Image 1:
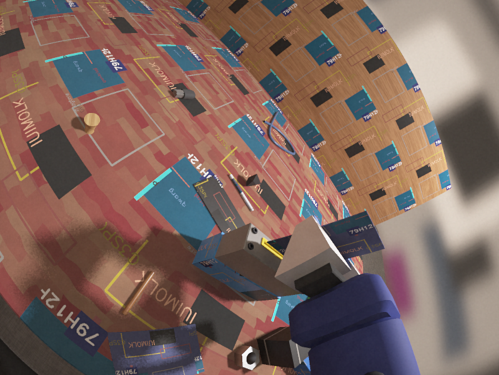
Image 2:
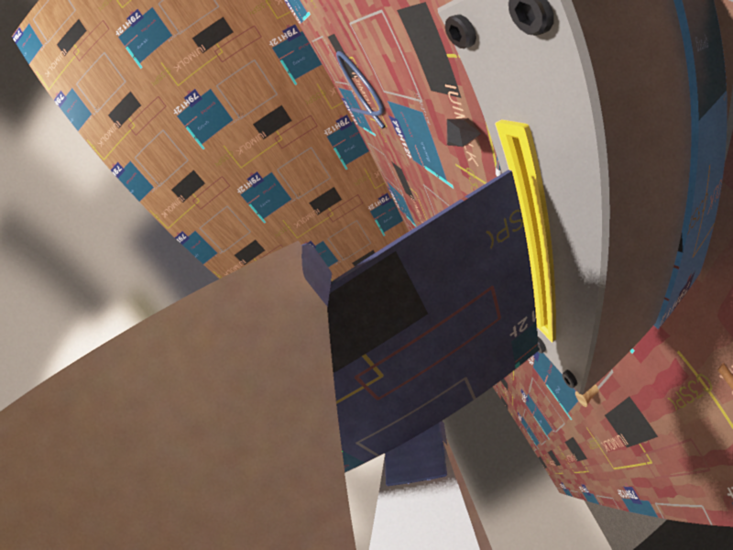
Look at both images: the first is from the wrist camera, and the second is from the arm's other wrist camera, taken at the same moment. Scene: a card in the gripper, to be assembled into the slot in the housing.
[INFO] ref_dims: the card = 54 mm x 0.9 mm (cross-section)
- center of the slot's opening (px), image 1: [283, 256]
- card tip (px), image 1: [284, 256]
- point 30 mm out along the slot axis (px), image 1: [310, 248]
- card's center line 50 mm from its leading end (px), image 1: [334, 244]
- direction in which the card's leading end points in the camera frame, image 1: [-0.70, 0.36, 0.61]
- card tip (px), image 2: [532, 283]
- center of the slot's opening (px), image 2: [537, 258]
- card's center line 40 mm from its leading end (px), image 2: [377, 390]
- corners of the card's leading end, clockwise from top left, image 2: [511, 176], [514, 177], [538, 348], [536, 346]
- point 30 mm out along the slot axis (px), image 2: [424, 334]
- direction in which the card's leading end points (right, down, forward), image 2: [0.84, -0.54, 0.01]
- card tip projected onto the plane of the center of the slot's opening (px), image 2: [545, 273]
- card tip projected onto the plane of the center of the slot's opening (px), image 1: [280, 257]
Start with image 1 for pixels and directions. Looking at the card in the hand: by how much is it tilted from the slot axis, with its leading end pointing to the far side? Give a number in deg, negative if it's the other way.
1
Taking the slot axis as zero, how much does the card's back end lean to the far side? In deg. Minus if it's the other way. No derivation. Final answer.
-1
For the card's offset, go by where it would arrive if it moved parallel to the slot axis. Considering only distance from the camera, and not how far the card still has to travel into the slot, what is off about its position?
It is too close to the camera
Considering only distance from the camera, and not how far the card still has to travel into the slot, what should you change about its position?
Move it farther from the camera
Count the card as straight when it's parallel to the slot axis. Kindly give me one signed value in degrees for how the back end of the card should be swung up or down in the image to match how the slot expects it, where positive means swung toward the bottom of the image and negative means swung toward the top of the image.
-4°
